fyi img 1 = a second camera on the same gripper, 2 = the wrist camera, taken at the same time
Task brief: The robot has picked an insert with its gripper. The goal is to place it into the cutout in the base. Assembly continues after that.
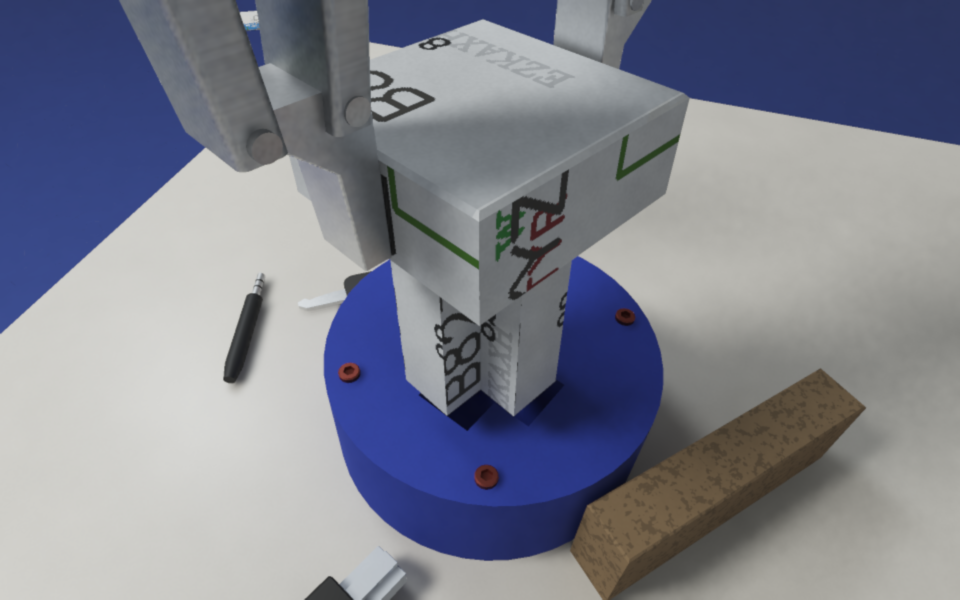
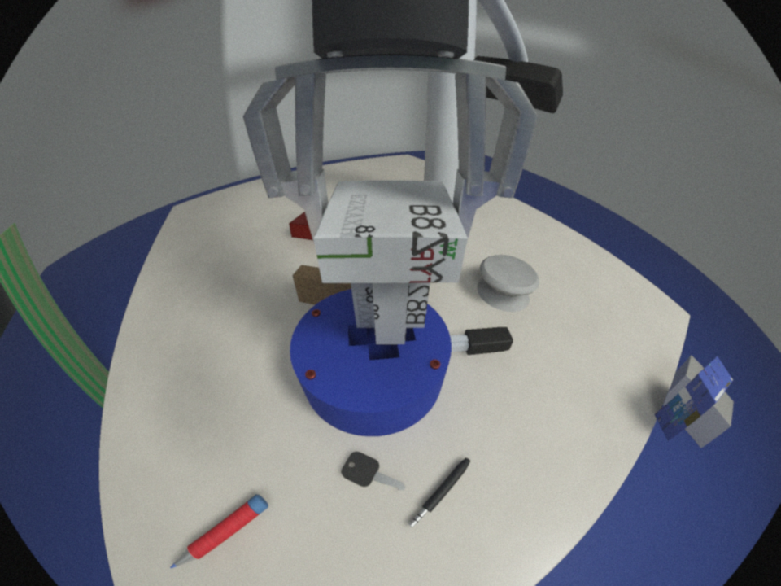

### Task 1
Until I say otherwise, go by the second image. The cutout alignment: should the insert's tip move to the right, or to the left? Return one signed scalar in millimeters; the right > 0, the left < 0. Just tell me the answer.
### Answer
-6.1
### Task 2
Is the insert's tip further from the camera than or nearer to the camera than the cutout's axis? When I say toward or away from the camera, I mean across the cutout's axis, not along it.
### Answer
Further
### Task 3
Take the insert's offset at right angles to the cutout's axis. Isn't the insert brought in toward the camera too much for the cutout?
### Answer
No
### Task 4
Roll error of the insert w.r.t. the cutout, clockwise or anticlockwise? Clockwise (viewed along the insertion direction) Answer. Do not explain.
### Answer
Clockwise
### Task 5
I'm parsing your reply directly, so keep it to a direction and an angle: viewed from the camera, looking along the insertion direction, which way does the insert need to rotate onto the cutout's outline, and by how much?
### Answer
counterclockwise 7°
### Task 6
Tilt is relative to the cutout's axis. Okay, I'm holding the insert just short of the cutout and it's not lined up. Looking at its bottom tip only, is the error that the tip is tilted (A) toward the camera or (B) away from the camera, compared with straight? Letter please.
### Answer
B
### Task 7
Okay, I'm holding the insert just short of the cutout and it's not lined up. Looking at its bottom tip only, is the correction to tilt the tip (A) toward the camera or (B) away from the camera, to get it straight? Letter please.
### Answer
A
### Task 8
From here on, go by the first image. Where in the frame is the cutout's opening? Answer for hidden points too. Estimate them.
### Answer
(488, 366)
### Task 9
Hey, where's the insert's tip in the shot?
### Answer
(481, 356)
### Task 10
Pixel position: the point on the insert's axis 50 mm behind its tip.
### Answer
(481, 214)
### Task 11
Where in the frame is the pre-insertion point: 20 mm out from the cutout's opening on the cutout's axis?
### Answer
(492, 324)
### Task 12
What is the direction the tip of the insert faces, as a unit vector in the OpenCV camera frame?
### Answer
[0.00, 0.72, 0.69]
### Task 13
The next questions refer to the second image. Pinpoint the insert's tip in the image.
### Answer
(390, 317)
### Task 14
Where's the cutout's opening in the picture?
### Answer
(381, 332)
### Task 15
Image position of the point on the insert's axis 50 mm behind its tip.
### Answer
(390, 253)
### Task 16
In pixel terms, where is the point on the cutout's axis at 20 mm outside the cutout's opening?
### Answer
(380, 311)
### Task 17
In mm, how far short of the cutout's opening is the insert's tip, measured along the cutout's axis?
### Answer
12.4 mm
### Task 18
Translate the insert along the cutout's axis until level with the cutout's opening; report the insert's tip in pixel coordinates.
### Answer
(390, 330)
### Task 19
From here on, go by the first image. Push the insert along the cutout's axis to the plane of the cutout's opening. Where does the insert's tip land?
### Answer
(479, 381)
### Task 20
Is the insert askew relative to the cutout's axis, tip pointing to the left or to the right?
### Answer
Right
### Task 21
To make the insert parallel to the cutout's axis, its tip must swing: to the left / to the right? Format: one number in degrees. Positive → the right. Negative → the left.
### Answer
-2
